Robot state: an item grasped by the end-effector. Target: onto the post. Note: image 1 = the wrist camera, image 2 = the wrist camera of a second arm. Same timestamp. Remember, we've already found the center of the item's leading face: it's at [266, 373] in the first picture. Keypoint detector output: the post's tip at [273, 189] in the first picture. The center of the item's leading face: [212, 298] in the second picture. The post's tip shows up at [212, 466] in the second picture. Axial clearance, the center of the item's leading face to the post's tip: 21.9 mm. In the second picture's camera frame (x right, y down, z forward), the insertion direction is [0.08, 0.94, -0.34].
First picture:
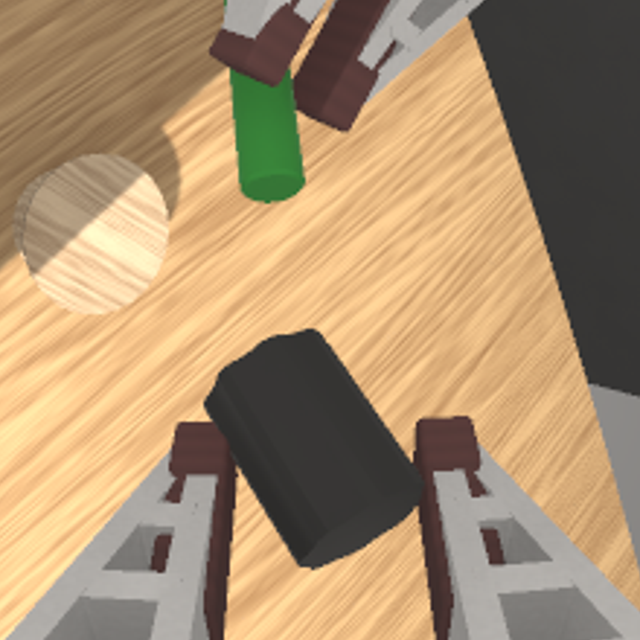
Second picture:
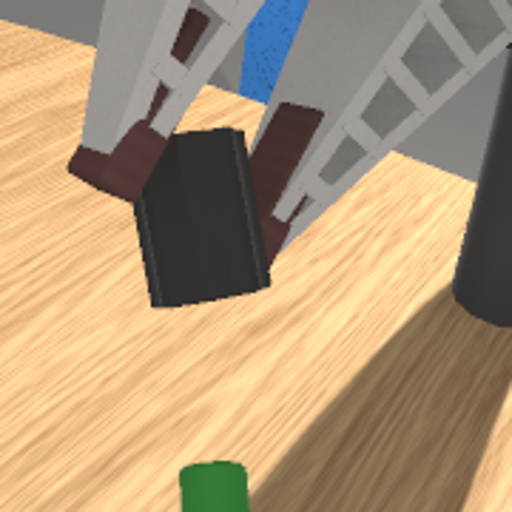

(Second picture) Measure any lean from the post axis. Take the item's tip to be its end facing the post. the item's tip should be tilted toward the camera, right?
yes

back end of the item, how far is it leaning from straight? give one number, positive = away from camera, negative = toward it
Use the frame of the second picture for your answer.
-24°

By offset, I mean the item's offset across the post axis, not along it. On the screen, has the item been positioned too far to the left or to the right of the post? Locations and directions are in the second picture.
It has been positioned too far to the right.

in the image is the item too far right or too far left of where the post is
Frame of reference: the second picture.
too far right

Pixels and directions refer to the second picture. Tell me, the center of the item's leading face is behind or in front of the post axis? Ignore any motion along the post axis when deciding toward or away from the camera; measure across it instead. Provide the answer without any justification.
Behind

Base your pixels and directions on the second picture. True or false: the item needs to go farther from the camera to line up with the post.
False
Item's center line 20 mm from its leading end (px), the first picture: [365, 526]
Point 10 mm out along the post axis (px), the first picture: [282, 267]
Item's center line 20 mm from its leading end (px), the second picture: [183, 142]
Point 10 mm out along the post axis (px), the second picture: [206, 383]
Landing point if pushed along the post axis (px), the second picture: [223, 470]
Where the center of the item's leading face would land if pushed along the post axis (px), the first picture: [247, 195]

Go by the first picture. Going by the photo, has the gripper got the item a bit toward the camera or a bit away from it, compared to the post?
A bit away from the camera, 1 mm.
